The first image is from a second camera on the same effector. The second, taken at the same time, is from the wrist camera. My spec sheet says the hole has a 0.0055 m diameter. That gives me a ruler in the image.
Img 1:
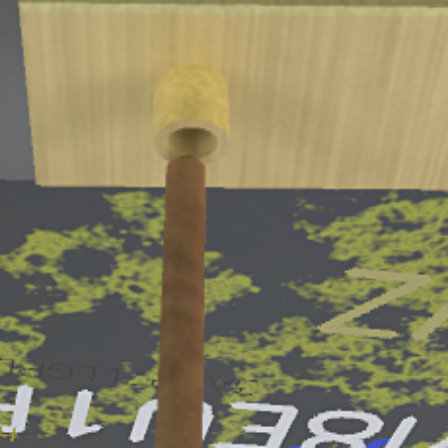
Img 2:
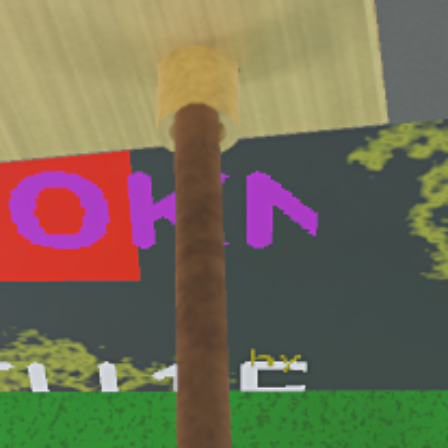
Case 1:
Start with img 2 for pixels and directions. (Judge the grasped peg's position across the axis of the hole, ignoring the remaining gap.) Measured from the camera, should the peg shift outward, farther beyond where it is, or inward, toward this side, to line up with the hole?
Outward
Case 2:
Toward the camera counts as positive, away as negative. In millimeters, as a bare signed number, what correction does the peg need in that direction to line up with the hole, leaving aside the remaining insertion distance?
-3.5
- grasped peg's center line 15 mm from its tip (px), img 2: [199, 256]
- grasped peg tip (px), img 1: [186, 164]
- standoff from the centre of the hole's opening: 0.2 mm
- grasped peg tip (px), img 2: [196, 112]
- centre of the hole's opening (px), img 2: [197, 132]
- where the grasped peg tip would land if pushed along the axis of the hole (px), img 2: [196, 110]
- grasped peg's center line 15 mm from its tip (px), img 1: [182, 293]
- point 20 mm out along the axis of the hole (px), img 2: [195, 329]
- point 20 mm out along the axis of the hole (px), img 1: [193, 322]
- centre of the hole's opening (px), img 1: [191, 143]
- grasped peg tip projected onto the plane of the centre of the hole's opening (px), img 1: [186, 162]
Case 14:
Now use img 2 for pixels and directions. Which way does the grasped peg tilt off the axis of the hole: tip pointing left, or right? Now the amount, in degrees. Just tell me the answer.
left, 2 degrees
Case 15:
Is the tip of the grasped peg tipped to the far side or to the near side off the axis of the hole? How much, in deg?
0 degrees
